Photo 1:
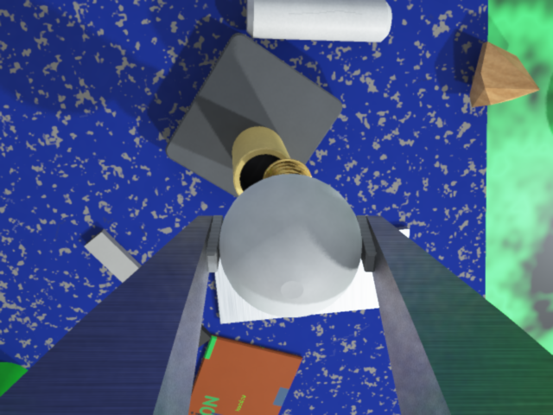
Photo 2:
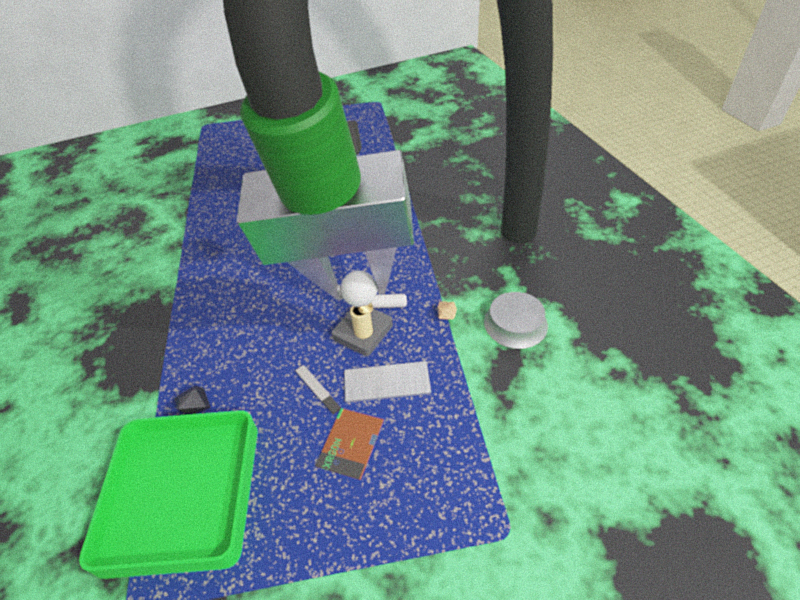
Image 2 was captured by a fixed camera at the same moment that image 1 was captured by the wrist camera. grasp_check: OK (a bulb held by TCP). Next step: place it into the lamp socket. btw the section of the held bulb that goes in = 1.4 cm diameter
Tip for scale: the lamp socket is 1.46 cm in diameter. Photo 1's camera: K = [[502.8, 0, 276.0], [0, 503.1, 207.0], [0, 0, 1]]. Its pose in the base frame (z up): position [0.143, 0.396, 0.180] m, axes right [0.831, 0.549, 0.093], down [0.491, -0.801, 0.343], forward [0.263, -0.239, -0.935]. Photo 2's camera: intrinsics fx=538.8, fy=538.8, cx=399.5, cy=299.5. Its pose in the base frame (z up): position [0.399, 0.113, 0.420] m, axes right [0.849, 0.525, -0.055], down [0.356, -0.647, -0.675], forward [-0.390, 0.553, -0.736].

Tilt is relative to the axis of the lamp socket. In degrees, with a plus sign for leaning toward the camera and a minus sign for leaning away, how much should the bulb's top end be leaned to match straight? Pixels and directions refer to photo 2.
-9°

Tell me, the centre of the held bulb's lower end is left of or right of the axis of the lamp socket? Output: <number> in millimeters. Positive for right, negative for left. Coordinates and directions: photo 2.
6.1

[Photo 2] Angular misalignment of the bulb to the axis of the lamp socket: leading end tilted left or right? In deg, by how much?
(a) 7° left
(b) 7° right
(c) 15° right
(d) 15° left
b
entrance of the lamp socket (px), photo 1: (265, 179)
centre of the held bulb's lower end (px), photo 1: (287, 179)
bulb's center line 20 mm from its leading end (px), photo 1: (289, 216)
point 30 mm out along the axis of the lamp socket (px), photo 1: (274, 217)
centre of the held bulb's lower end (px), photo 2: (366, 307)
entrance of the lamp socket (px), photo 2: (359, 310)
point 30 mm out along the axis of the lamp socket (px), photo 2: (356, 288)
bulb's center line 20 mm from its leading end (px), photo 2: (361, 296)
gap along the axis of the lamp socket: 2.5 mm
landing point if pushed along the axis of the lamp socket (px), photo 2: (366, 309)
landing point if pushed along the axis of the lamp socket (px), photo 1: (286, 177)
